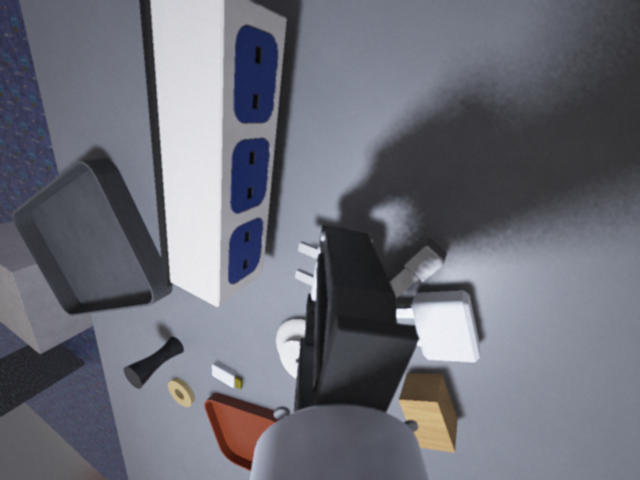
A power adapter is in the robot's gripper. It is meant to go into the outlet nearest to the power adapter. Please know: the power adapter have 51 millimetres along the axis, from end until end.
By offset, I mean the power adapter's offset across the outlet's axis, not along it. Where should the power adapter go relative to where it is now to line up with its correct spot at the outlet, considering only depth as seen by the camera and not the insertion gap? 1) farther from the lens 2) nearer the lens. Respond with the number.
2
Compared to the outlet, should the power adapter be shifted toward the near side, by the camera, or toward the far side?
Toward the near side, 14 mm.
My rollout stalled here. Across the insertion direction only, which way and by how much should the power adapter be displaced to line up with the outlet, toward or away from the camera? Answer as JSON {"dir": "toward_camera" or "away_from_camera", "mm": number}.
{"dir": "toward_camera", "mm": 14}
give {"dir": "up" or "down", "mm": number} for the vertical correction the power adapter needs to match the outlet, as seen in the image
{"dir": "down", "mm": 8}
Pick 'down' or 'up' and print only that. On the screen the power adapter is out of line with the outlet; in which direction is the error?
up
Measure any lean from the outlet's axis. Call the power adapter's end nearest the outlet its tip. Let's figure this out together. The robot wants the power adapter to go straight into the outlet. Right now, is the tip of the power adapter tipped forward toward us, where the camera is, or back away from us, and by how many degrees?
Back away from us, 4.4 degrees.
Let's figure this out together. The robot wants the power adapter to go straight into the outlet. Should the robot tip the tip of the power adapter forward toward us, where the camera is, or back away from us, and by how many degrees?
Forward toward us, 4.4 degrees.
